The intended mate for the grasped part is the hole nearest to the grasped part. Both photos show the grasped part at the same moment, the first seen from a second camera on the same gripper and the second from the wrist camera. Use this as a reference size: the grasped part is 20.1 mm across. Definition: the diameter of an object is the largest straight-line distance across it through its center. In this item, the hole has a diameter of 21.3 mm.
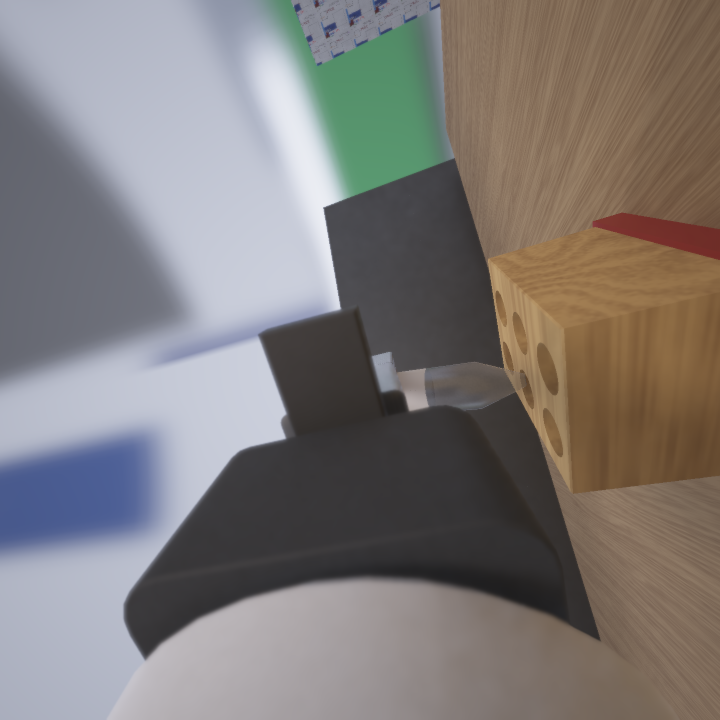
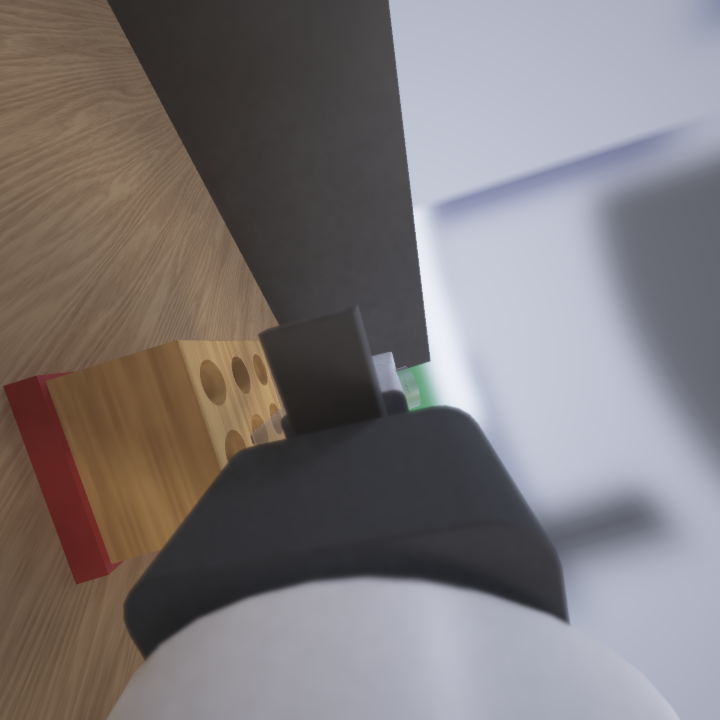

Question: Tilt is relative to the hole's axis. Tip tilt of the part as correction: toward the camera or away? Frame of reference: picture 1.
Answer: As correction, the tip should be tilted 8° away from the camera.

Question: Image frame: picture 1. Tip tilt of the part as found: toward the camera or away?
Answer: As found, the tip is tilted 8° toward the camera.

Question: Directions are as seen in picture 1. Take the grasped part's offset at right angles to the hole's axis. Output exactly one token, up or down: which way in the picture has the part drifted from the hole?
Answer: down

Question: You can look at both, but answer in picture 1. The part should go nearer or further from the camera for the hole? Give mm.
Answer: Nearer, 2.8 mm.

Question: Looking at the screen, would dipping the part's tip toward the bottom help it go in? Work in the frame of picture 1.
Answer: No
